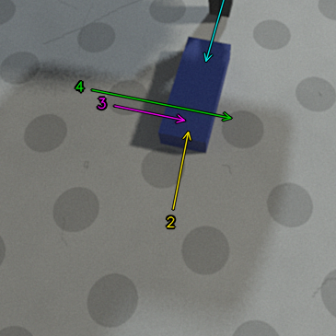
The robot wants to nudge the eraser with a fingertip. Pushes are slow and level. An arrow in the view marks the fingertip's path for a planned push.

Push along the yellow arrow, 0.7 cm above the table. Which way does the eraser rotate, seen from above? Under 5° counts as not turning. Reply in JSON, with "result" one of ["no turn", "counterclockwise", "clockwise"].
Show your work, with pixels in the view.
The push goes from [173, 209] to [188, 132].
In the view, it goes mostly up.
The center of mass is at [196, 92].
The push's line passes through the center of mass.
Pushing up, through the center of mass, slides it with almost no turn.
Answer: {"result": "no turn"}
